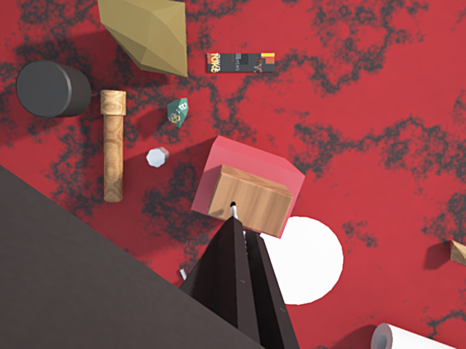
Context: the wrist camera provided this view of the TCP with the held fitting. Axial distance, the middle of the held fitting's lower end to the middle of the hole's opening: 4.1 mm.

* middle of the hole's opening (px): [233, 204]
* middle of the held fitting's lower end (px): [233, 208]
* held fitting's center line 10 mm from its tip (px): [233, 213]
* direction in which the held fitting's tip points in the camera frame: [0.00, -0.16, 0.99]
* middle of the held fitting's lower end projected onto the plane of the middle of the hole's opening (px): [233, 207]
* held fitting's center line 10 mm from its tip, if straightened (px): [233, 213]
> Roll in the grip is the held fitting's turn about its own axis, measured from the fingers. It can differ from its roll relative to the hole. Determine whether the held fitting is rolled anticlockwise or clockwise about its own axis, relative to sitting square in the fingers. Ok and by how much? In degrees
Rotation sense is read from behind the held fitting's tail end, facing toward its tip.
Unclear from this view: somewhere between 4 degrees clockwise and 34 degrees anticlockwise. I'd look again from closer, or from another side.
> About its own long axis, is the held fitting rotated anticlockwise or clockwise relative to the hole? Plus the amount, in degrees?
Unclear from this view: probably between 21 degrees clockwise and 17 degrees anticlockwise. A closer look or another angle would help.
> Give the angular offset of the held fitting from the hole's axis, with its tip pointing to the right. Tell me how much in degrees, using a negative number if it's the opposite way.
0
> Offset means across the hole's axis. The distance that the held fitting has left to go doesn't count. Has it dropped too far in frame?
Yes
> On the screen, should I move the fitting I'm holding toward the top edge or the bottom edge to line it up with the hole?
top
